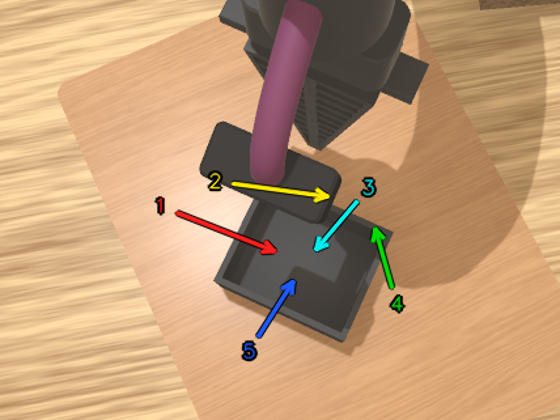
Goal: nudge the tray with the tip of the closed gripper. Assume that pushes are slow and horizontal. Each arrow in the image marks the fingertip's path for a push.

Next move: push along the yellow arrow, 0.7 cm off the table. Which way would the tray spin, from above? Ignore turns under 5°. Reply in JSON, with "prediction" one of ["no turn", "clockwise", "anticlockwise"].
{"prediction": "clockwise"}
